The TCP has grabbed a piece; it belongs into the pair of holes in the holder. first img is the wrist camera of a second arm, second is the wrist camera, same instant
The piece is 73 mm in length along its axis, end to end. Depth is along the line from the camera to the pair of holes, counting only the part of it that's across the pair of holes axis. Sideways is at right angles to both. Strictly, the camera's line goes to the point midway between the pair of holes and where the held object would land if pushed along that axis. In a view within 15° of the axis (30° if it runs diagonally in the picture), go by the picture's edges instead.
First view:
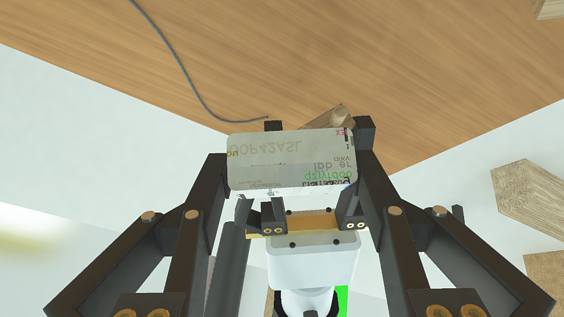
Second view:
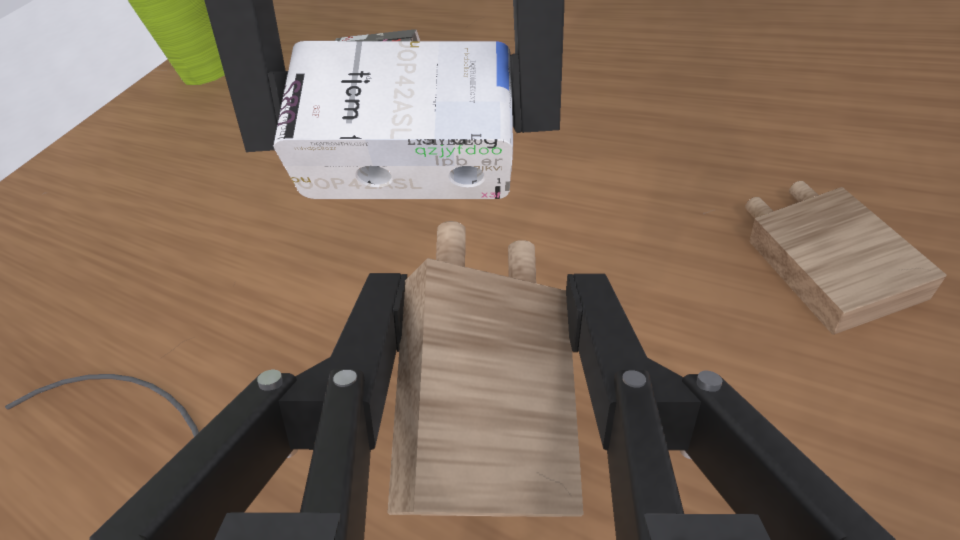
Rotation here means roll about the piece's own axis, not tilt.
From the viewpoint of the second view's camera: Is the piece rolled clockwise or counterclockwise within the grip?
clockwise
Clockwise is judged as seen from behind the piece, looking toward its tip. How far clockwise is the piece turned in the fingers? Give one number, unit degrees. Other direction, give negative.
+28
